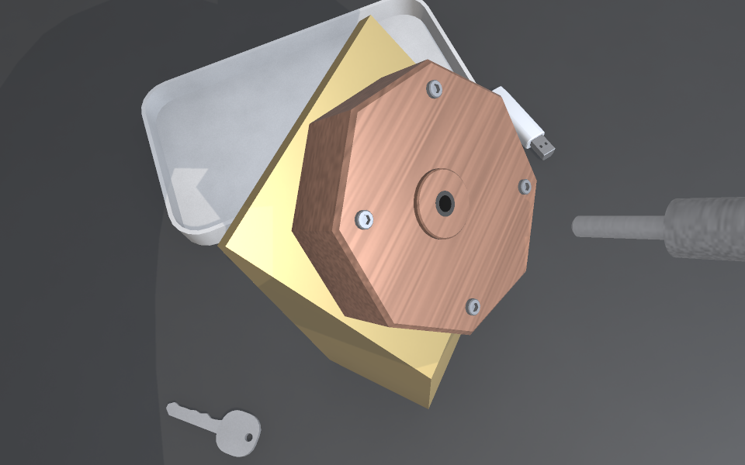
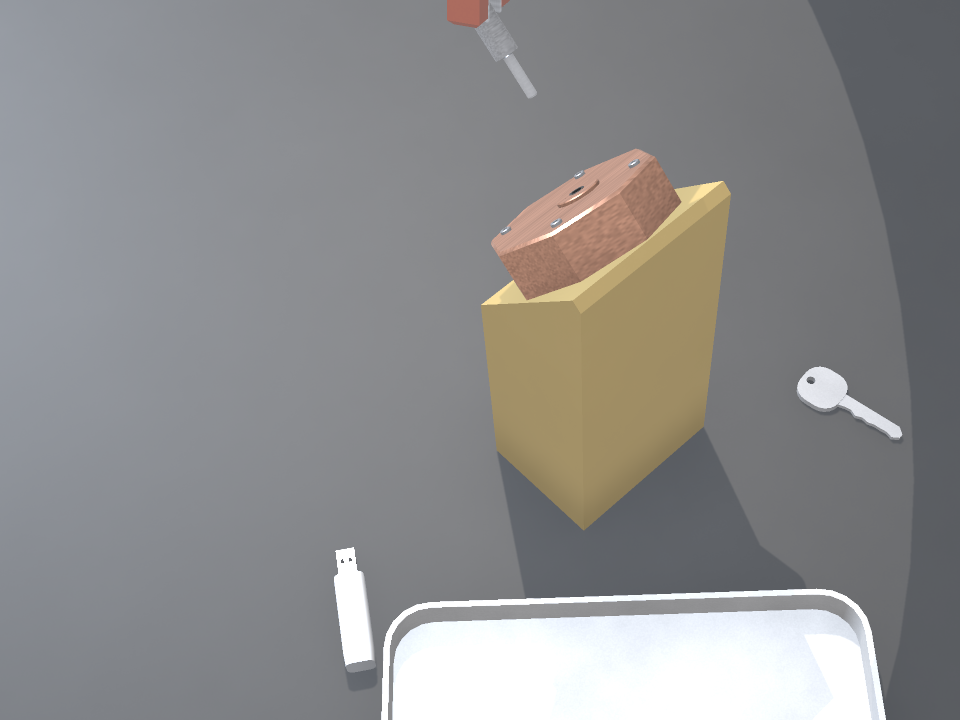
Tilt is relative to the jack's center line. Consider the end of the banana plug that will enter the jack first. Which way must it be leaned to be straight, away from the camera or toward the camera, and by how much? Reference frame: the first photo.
Away from the camera, 2°
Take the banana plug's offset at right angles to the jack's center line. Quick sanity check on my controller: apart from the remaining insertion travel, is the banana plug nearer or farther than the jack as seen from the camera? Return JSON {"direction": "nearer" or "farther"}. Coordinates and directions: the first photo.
{"direction": "nearer"}
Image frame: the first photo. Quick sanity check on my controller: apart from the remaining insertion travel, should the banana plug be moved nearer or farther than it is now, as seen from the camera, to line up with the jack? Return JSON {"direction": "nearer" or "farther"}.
{"direction": "farther"}
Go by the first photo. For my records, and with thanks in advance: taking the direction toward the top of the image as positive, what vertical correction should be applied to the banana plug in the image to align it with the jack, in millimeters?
+6 mm
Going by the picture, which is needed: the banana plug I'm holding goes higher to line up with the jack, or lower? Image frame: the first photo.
higher
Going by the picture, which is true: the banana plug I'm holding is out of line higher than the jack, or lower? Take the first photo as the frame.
lower
